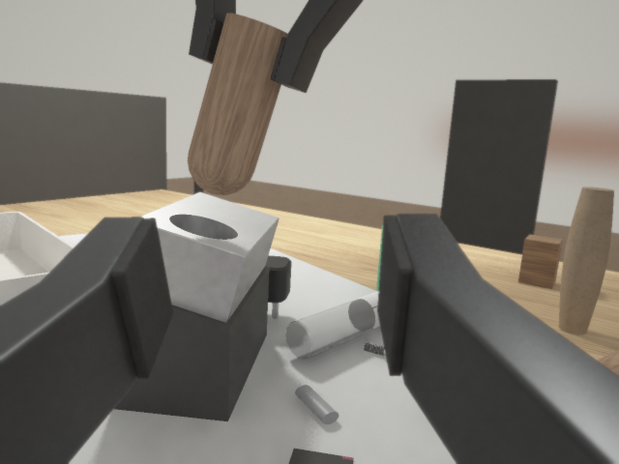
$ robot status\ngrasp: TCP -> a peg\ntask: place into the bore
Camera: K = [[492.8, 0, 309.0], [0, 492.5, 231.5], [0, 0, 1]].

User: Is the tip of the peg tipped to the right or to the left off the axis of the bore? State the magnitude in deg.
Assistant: left, 2°
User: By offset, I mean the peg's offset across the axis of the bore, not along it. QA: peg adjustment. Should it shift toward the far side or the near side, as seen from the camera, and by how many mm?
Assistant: Near side, 3 mm
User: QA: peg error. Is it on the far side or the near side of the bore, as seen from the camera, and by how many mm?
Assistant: Far side, 3 mm
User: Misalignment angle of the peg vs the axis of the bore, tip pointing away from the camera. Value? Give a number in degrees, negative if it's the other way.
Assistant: 0
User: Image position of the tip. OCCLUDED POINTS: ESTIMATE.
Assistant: (212, 192)
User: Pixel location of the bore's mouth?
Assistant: (204, 226)
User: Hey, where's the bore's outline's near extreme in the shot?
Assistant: (201, 236)
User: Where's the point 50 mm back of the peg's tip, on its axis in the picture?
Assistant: (243, 88)
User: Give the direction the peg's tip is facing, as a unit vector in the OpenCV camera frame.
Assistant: [-0.32, 0.92, 0.22]
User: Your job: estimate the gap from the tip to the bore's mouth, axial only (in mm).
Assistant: 16 mm
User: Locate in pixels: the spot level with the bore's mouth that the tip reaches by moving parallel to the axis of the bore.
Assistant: (204, 224)
